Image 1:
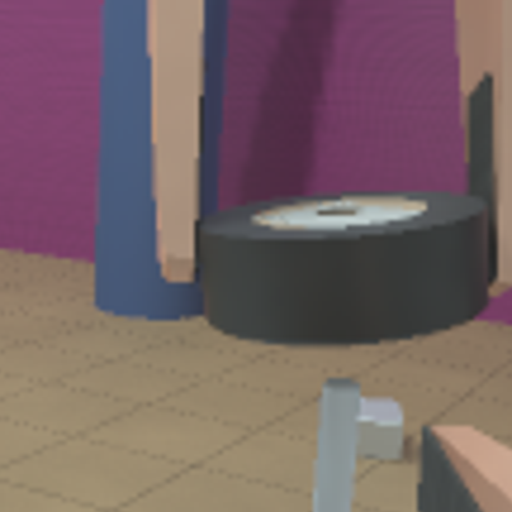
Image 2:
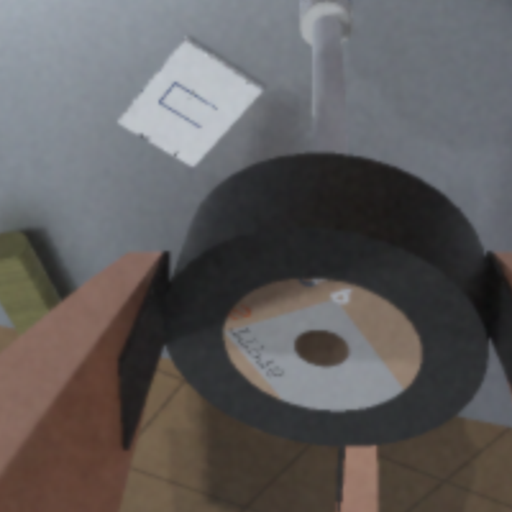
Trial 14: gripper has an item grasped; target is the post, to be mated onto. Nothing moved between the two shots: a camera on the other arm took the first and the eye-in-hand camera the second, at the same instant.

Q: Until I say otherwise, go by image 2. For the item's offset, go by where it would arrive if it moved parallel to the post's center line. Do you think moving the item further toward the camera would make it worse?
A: Yes
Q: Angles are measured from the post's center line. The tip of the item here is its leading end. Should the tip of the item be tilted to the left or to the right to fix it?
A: The tip should be tilted to the left.
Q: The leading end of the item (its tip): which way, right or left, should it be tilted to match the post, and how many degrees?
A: Left, 8°
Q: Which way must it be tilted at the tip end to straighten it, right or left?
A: left
